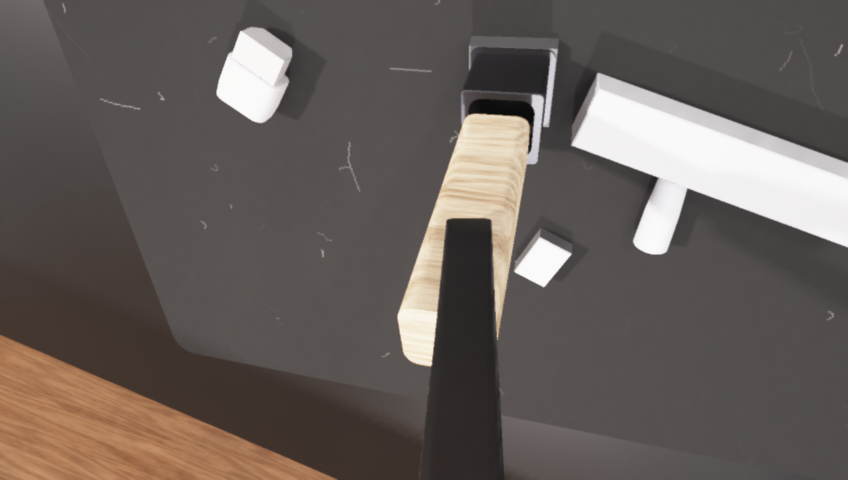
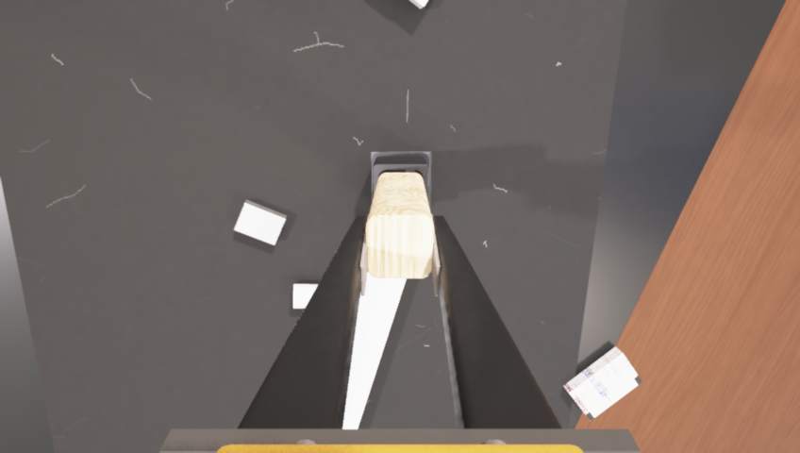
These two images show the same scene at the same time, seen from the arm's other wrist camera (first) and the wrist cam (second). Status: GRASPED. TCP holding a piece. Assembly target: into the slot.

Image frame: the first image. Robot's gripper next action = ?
It's lined up and straight, so slide it straight in.
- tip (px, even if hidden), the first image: (495, 143)
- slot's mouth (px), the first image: (500, 129)
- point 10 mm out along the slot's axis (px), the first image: (496, 143)
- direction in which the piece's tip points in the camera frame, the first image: [0.23, -0.69, 0.69]
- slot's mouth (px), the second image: (400, 191)
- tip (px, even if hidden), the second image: (400, 194)
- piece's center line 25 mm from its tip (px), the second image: (400, 205)
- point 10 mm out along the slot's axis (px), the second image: (400, 195)
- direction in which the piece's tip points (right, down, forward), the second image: [0.00, -0.27, 0.96]
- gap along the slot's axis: 9.4 mm
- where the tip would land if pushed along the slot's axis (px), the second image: (400, 191)
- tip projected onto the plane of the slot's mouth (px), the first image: (499, 129)
